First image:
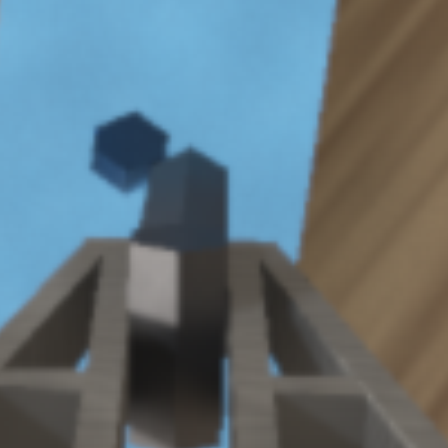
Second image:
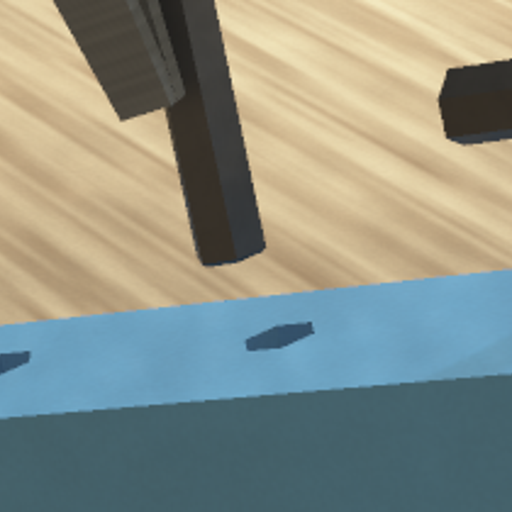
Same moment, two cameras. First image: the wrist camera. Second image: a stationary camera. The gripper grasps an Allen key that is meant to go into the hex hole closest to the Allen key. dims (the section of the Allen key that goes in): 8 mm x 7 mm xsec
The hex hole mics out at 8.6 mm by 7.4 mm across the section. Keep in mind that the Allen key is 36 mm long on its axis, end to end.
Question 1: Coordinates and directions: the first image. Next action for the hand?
Swing the Allen key's rear end 3 degrees right, pivoting on its tip. Twist it 6 degrees clockwise, as seen from its rear end. Move the Allen key 5.5 mm left and 0.7 mm up in the image. Then push it straight in.
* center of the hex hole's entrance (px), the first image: (130, 152)
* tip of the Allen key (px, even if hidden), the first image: (189, 188)
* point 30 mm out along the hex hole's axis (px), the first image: (125, 236)
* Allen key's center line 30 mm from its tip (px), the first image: (179, 283)
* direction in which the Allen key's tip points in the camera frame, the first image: [0.04, -0.30, 0.95]
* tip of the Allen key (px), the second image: (232, 256)
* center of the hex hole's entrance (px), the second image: (279, 336)
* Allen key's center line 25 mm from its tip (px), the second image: (182, 23)
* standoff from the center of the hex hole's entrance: 11.3 mm
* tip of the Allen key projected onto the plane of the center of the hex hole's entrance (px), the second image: (256, 356)
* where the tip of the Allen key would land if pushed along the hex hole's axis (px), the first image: (187, 160)
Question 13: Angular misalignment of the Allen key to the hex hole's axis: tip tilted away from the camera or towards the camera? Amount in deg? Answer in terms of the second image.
towards, 2 degrees
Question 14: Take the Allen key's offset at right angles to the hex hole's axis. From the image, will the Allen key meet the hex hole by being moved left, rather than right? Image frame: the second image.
No
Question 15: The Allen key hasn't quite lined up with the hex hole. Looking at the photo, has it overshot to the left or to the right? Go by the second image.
It has overshot to the left.
